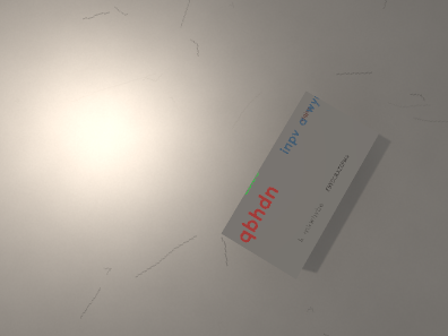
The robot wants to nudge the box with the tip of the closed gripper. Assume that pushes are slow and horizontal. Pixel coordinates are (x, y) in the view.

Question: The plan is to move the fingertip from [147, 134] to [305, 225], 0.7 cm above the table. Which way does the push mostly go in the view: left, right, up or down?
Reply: right

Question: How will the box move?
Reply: It slides, and turns counterclockwise by about 50° (seen from above).
